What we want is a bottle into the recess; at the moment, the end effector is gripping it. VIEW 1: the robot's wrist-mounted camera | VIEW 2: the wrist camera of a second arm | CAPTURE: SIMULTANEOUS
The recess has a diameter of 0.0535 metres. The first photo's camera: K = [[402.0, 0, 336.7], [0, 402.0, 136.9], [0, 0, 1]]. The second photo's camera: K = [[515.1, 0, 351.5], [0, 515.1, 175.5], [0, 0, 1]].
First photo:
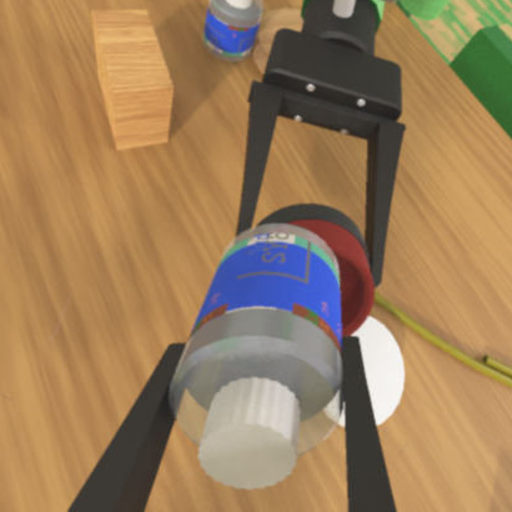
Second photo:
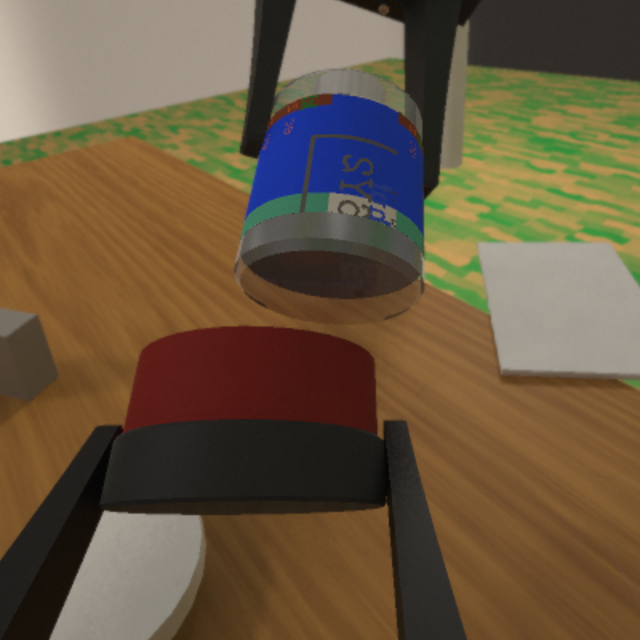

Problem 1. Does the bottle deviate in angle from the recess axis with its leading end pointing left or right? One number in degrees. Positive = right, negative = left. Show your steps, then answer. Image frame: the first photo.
Leading end at [279, 272]
50 mm back along its center line: [260, 383]
If it were straight, that would be at [275, 383]
The difference has a component of 15.4 px left
At about 3.47 px/mm, that's 15.4 / 3.47 = 4.4 mm
Its back end leans asin(4.4 / 50) = 5° that way, so its leading end points right
Final answer: +5

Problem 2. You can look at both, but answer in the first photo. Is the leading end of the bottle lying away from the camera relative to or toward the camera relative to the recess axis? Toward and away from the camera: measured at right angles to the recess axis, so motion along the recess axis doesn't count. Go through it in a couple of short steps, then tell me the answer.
The first photo: leading end at [279, 272], recess at [308, 300]
The second photo: leading end at [328, 292], recess at [260, 363]
Let g be the gap along the axis, d the offset away from the first photo's camera, and s the offset to the right in the first photo
s ≈ -12.1 mm
In the first photo it looks -11.8 mm out along the axis: 0.67 g + 0.74 d + 0.03 s = -11.8
In the second photo it looks 17.3 mm out along the axis: 0.97 g - 0.26 d + 0.03 s = 17.3
Solving: g = 11.3 mm, d = -25.7 mm
Final answer: toward
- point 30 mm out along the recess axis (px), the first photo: [311, 355]
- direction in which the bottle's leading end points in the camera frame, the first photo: [-0.02, -0.34, 0.94]
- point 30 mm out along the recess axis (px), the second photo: [269, 263]
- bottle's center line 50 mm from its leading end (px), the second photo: [343, 141]
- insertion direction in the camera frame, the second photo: [0.02, 0.82, -0.57]
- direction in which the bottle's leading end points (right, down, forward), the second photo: [-0.07, 0.80, -0.59]
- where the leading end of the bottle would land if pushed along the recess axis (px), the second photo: [327, 338]
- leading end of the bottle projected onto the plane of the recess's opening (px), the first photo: [280, 254]
